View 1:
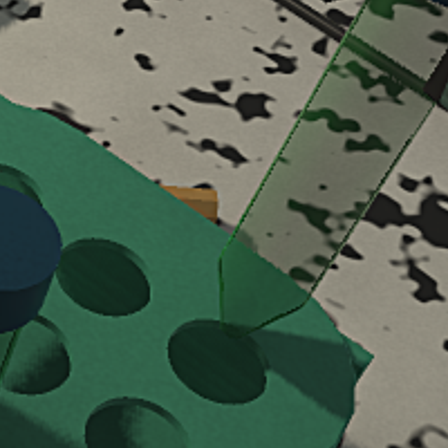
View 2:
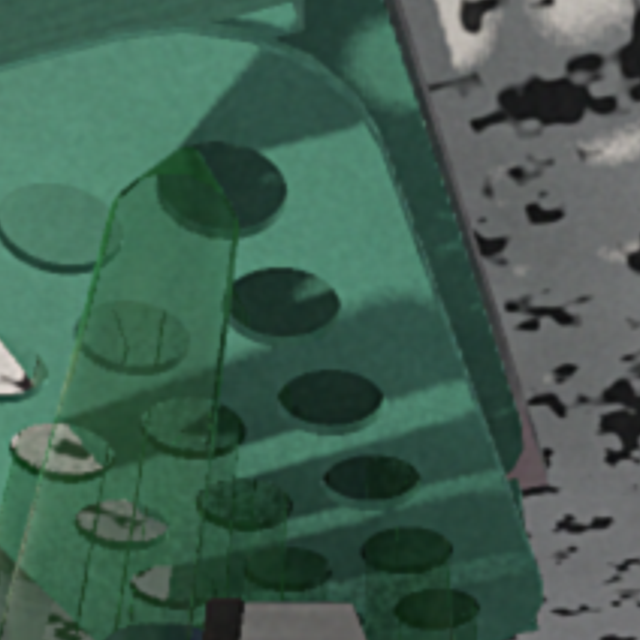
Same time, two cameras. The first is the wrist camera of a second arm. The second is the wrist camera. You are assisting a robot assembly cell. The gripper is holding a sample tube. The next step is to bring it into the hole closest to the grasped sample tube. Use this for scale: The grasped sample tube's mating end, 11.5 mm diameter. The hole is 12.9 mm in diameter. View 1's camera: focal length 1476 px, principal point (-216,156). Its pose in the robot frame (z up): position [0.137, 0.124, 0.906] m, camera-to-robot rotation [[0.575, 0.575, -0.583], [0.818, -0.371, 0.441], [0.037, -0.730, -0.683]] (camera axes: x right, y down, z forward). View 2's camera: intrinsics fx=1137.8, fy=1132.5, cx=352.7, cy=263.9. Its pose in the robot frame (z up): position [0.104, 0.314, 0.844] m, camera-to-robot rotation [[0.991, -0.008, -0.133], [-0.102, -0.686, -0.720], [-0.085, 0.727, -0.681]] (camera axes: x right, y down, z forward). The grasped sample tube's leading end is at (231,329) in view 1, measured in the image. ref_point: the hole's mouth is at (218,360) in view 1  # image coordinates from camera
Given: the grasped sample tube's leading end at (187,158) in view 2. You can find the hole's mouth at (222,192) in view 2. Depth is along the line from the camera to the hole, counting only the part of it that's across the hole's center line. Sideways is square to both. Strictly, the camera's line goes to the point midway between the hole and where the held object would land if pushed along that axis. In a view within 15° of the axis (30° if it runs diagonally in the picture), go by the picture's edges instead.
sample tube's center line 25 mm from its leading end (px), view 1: (314,194)
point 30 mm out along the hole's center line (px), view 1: (305,202)
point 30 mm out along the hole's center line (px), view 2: (192,443)
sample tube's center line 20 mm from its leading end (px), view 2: (160,300)
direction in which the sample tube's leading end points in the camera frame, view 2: [0.00, -0.65, 0.76]
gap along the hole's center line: 0.3 mm
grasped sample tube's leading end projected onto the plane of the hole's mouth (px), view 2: (187,156)
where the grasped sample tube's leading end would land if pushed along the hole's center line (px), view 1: (231,331)

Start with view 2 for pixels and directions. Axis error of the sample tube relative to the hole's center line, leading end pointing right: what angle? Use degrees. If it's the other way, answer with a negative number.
1.1

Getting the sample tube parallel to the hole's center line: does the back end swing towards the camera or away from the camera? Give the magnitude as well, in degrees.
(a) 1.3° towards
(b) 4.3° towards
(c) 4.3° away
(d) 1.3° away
c

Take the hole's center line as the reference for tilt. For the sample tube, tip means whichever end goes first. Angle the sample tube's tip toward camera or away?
toward

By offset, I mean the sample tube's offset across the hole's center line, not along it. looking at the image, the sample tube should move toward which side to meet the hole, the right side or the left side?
the right side

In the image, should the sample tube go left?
No

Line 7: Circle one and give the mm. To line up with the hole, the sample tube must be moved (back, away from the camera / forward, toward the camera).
Back, away from the camera, 3.9 mm

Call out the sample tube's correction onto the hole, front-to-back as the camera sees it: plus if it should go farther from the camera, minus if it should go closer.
+3.9 mm

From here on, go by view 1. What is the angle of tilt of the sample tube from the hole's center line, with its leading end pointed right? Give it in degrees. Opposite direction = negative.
-1.9

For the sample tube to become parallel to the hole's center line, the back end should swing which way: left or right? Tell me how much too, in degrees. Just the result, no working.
left, 1.9°
